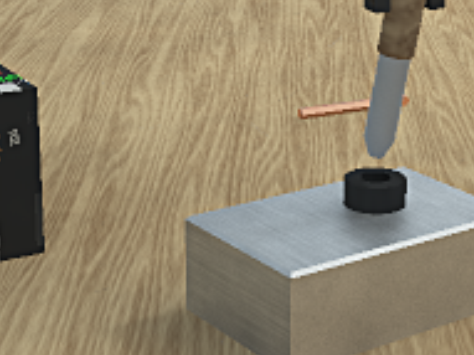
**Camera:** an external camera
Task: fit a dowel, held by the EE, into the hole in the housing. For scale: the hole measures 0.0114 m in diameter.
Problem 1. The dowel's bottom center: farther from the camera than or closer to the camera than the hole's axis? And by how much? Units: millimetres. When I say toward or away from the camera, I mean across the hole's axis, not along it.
Unclear from this view: probably between 10.0 mm closer and 2.0 mm farther. I'd look again from closer, or from another side.
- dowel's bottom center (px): [375, 155]
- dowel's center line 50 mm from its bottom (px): [401, 20]
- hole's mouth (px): [375, 177]
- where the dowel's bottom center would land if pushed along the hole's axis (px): [375, 177]
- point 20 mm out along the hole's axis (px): [377, 123]

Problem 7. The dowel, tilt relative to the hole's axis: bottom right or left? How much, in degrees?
left, 9°

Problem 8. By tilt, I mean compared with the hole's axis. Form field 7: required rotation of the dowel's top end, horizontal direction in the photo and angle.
Left, 9°
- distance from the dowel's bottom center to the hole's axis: 0.1 mm
